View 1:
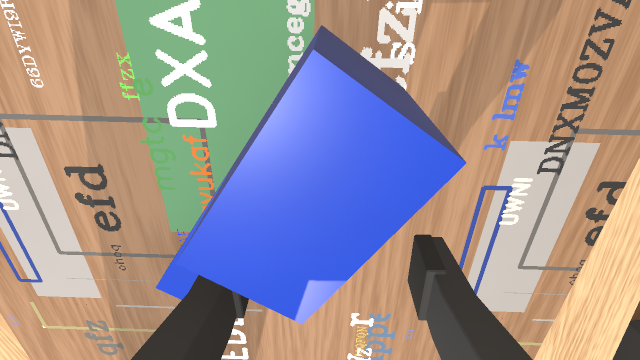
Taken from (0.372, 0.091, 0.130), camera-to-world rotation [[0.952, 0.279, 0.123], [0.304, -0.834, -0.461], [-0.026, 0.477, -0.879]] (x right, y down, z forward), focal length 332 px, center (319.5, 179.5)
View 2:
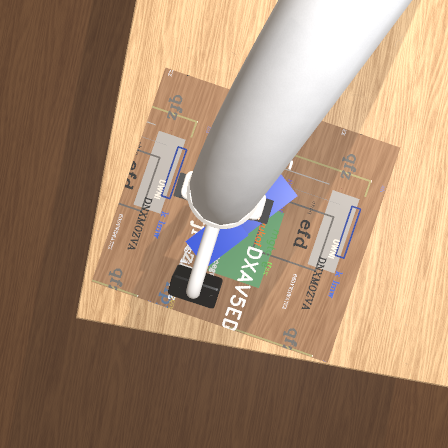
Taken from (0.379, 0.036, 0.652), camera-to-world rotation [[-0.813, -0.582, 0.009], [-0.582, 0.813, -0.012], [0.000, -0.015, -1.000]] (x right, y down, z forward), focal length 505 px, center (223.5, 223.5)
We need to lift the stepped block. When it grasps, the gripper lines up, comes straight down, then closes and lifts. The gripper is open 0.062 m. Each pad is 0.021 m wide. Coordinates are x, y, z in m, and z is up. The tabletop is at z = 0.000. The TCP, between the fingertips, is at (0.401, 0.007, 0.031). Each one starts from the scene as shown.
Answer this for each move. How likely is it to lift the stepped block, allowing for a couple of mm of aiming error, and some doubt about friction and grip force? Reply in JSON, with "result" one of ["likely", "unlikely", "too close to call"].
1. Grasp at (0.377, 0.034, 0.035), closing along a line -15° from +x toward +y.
{"result": "likely"}
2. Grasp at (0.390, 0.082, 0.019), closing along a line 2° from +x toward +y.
{"result": "too close to call"}
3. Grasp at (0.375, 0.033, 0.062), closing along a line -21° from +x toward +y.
{"result": "likely"}
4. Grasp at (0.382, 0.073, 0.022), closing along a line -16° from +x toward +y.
{"result": "likely"}
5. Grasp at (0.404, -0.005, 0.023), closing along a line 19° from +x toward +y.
{"result": "unlikely"}
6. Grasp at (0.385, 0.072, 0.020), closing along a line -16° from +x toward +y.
{"result": "likely"}
